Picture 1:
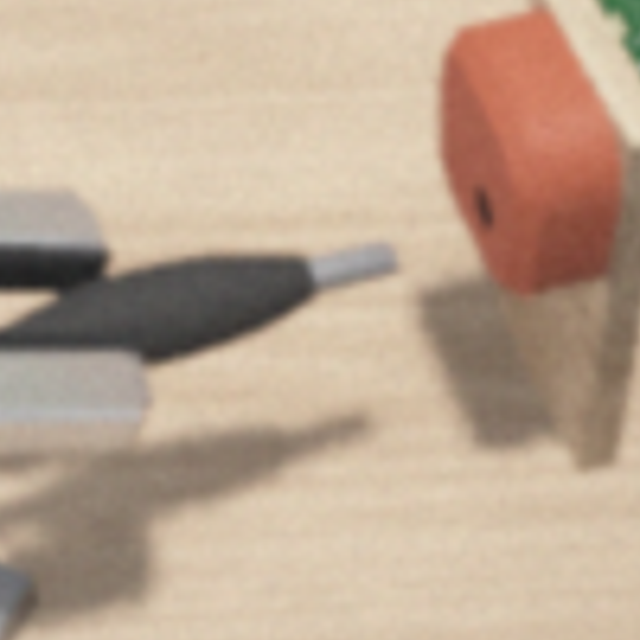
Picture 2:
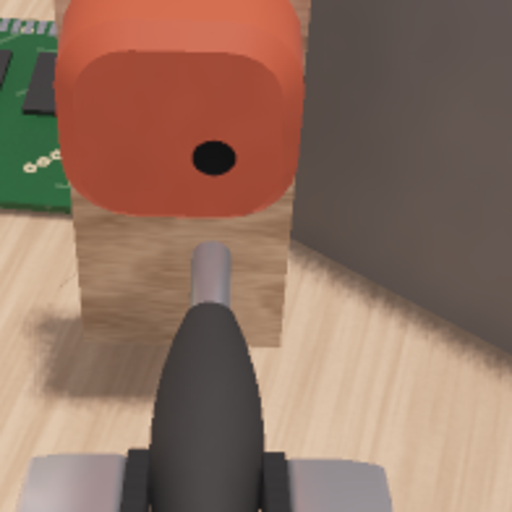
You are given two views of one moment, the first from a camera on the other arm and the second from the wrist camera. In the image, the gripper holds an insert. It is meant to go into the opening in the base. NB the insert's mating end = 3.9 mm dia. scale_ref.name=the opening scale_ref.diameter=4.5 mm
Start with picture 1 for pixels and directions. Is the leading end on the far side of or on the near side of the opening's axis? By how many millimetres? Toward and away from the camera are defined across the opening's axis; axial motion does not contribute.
far side, 3.4 mm
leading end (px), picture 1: [393, 256]
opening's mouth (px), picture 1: [484, 207]
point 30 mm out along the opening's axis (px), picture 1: [189, 278]
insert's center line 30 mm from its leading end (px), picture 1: [96, 329]
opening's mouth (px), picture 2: [213, 158]
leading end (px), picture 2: [211, 255]
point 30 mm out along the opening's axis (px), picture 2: [208, 388]
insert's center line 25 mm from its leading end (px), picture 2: [206, 459]
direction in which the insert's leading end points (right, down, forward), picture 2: [0.01, -0.77, 0.63]
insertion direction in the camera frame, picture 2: [0.01, -0.77, 0.63]
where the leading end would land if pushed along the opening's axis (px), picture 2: [213, 191]
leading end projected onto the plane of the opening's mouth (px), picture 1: [481, 235]
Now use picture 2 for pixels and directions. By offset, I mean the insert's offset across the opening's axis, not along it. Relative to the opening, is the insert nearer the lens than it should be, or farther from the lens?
Farther
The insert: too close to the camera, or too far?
Too far
